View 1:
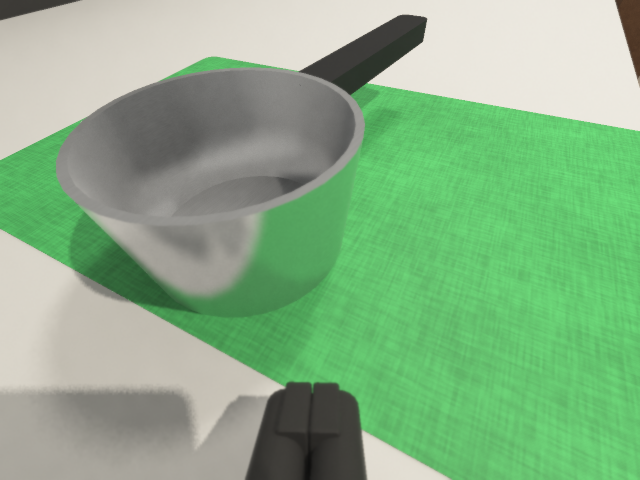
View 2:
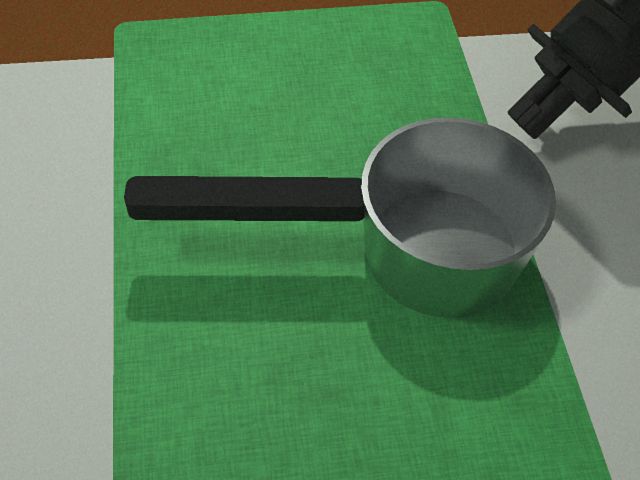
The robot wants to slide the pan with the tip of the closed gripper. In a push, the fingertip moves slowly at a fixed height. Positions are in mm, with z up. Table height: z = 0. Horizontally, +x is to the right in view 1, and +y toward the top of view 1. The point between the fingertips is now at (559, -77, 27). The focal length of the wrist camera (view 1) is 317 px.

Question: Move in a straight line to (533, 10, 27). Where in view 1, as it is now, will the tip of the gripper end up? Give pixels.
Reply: (259, 206)

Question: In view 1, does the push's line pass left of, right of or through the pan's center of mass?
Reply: Through it

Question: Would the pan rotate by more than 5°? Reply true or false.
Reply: false

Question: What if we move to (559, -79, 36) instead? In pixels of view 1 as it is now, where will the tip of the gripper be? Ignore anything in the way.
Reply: (311, 419)

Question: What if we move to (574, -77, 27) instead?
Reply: (369, 418)

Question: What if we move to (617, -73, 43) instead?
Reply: (552, 381)

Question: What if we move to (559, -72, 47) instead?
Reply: (309, 372)

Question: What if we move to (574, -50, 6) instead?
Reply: (356, 350)
